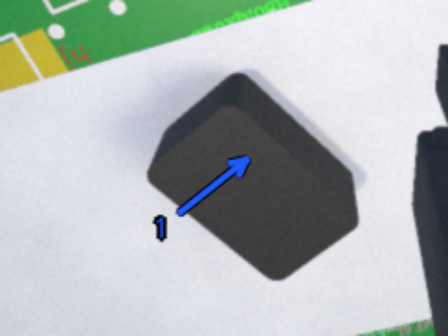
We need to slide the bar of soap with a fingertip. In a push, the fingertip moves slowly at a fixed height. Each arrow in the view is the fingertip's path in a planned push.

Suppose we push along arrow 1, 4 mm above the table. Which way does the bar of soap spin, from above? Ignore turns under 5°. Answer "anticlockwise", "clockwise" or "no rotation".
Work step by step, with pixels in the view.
The push goes from (180, 212) to (246, 159).
In the view, it goes mostly right.
The center of mass is at (257, 177). Projected to the push's height, it's at (258, 164).
The push's line passes above the center of mass.
Pushing right, above the center of mass, turns it clockwise.
Answer: clockwise
